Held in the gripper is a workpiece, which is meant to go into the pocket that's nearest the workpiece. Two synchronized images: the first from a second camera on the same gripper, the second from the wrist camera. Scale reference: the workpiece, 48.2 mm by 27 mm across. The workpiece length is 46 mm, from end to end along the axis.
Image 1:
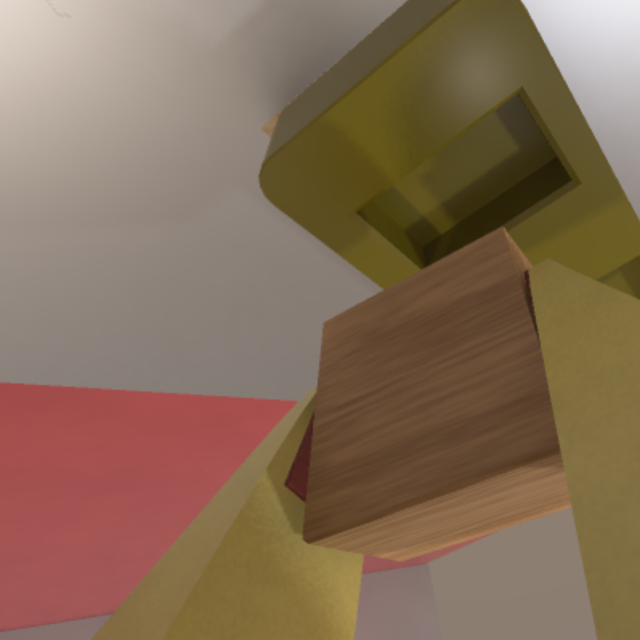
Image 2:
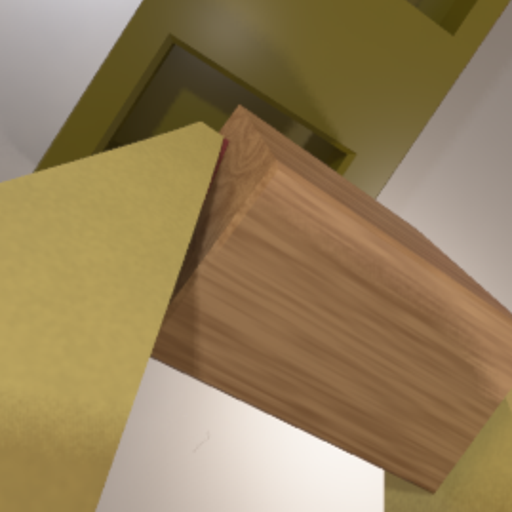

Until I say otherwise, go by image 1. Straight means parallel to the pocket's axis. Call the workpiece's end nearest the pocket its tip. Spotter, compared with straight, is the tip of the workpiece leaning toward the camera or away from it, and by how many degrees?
Toward the camera, 4°
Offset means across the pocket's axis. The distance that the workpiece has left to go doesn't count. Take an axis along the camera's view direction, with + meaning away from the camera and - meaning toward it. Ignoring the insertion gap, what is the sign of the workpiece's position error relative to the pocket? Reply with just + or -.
+
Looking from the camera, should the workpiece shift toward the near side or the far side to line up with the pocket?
Near side
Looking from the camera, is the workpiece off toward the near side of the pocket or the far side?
Far side
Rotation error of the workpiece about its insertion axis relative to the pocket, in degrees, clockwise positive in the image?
+3
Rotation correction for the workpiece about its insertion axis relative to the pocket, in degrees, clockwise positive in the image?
-3
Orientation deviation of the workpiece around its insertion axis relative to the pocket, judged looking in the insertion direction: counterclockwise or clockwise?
clockwise
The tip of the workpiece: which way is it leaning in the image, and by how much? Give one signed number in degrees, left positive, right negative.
-2°
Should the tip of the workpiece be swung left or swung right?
It should be swung left.
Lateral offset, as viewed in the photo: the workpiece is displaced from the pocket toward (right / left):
Left
